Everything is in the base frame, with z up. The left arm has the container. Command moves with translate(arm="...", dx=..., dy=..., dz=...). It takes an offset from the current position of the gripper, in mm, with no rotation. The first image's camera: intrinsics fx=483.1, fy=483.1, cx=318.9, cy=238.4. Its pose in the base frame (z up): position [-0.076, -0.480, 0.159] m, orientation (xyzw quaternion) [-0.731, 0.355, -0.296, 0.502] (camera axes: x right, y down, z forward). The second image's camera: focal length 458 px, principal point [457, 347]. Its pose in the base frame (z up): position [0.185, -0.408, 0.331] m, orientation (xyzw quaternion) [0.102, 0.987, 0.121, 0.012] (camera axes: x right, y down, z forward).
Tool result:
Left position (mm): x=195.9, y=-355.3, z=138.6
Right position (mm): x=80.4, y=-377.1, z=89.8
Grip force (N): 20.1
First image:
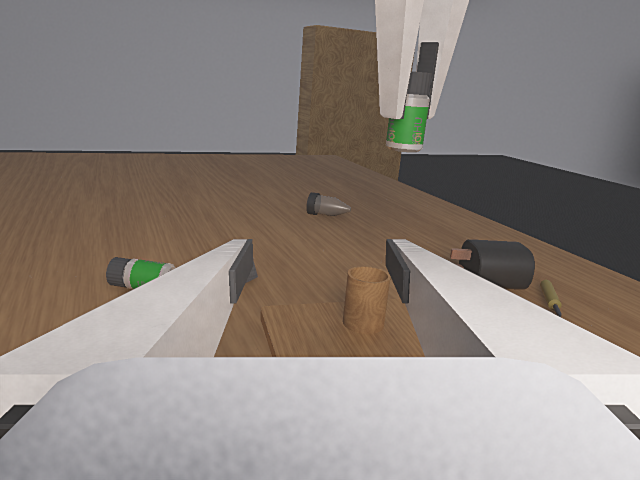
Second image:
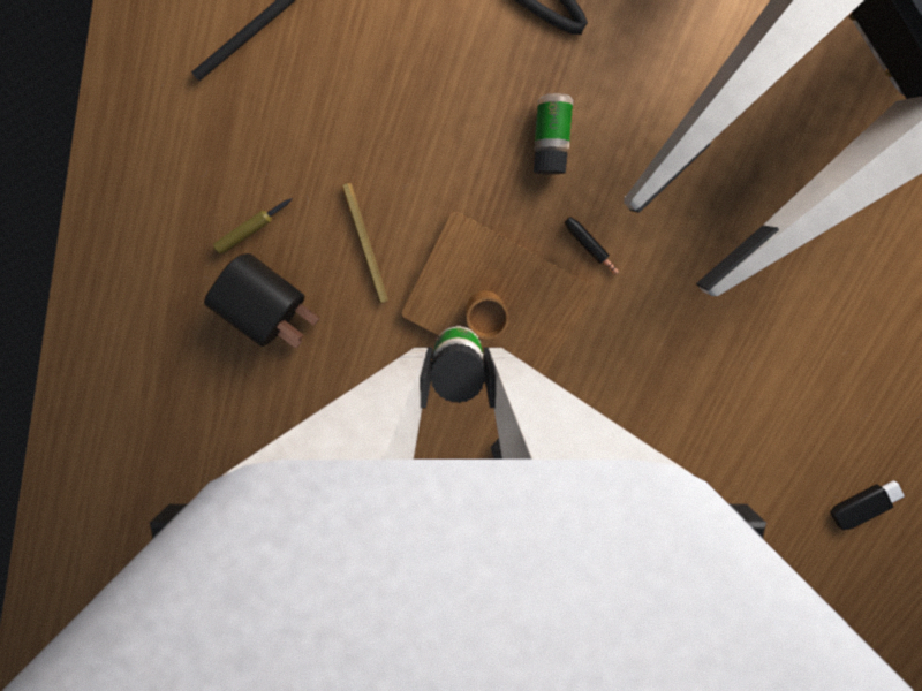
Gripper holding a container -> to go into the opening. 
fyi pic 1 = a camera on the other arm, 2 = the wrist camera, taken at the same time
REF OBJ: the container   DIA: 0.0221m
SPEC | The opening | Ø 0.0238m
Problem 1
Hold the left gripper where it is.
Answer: translate(arm="left", dx=0.0, dy=0.0, dz=0.0)
